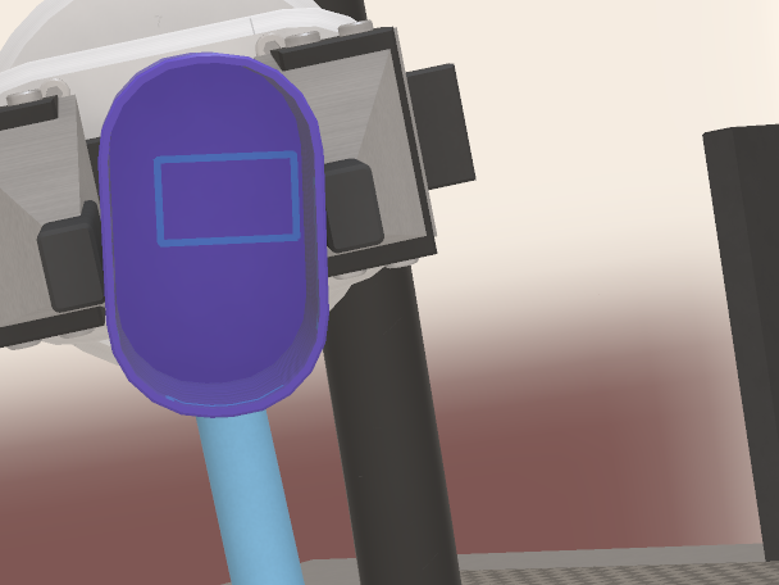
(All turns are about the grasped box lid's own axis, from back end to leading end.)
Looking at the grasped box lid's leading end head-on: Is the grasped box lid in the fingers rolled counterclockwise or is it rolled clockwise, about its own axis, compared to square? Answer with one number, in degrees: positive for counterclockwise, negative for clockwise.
-10
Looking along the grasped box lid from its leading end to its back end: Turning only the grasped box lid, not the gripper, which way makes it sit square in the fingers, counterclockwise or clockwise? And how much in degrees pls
counterclockwise, 10°
